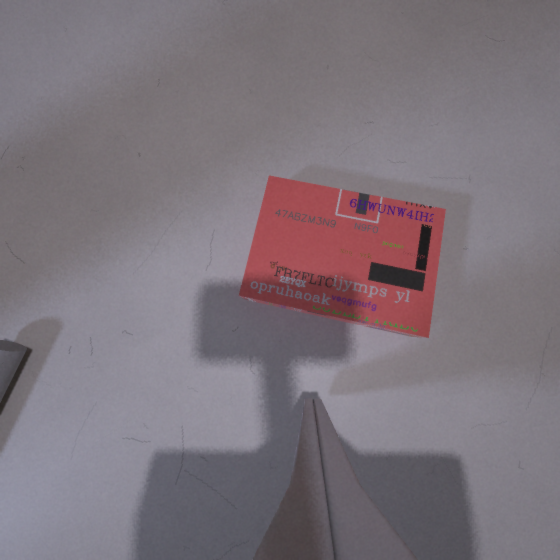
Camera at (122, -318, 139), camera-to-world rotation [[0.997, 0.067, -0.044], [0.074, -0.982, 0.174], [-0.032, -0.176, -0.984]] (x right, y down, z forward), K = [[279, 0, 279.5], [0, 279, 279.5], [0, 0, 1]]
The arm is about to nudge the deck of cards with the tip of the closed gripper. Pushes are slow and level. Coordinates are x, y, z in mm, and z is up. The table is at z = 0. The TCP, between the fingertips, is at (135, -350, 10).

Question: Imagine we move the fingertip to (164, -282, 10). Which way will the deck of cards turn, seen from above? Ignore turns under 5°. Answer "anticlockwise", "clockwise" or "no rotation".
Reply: anticlockwise
